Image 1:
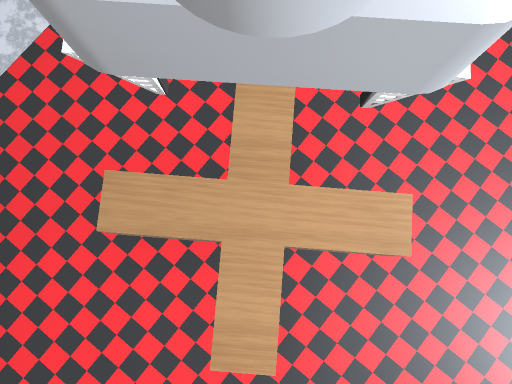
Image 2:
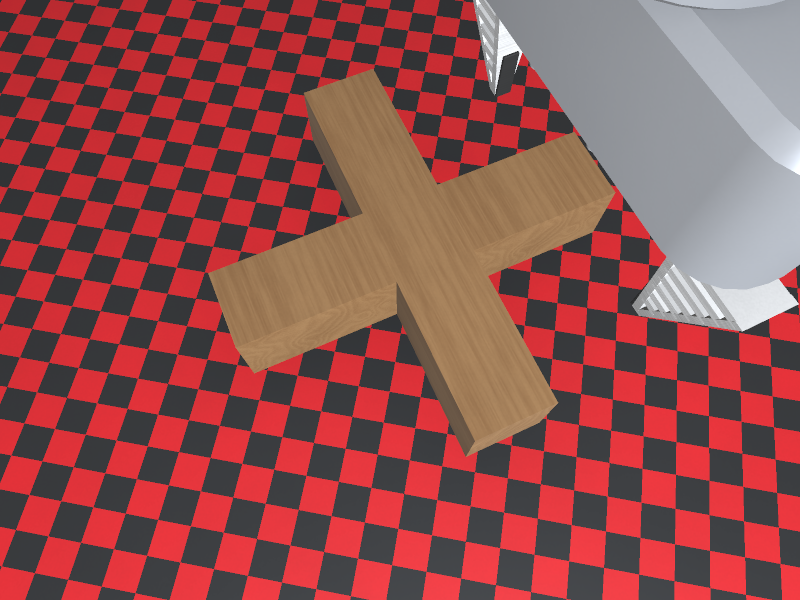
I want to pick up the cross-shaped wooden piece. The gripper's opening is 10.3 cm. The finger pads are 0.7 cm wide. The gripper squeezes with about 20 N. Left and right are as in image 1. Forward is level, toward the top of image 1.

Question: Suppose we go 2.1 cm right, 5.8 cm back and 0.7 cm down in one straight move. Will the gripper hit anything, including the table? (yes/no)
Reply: yes
